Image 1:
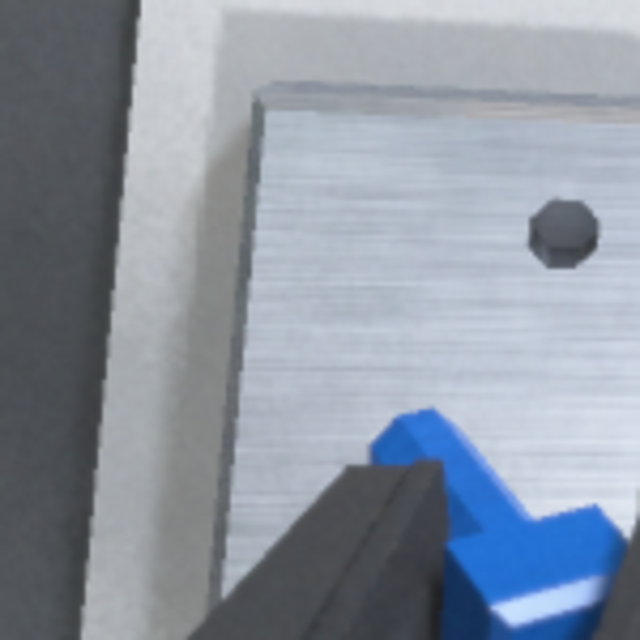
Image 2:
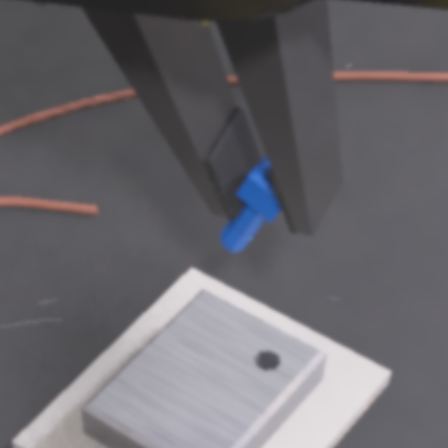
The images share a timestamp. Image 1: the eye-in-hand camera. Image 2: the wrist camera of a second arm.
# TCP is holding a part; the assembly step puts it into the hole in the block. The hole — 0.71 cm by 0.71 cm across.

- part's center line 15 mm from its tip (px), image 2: (253, 210)
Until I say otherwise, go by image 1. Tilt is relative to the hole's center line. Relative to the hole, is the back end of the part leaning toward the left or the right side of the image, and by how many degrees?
Toward the right side, 24 degrees
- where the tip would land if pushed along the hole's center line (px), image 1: (472, 309)
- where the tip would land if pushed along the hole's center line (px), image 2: (225, 364)
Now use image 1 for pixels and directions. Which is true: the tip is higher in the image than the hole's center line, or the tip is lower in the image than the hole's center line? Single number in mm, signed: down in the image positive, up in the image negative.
+7.3
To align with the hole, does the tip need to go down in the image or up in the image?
up
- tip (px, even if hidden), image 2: (233, 239)
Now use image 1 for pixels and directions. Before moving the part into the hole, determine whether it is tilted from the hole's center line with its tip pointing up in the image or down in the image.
up
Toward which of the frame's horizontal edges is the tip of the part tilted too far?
Toward the top edge
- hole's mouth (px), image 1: (563, 233)
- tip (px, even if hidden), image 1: (412, 450)
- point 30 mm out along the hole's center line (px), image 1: (547, 301)
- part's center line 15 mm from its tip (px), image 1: (478, 539)
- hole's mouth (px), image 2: (267, 360)
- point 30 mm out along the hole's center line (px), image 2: (275, 280)
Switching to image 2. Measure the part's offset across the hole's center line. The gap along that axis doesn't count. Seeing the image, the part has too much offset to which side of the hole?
The left
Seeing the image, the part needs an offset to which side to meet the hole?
The right
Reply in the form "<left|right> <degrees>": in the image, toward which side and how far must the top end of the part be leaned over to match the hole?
left 17
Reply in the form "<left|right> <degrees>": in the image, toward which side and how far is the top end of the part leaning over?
right 17
